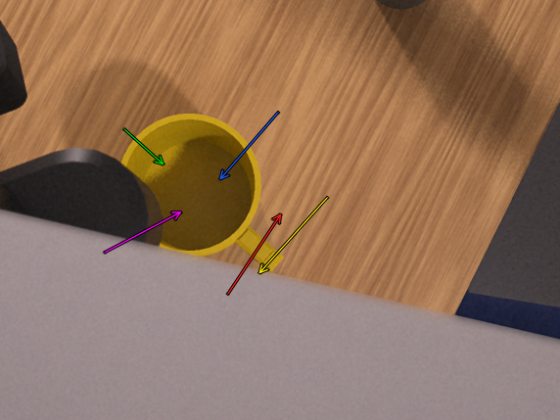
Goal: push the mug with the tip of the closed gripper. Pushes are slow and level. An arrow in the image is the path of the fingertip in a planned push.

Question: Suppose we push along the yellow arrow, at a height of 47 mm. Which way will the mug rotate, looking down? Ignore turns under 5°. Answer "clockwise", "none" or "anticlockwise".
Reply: clockwise
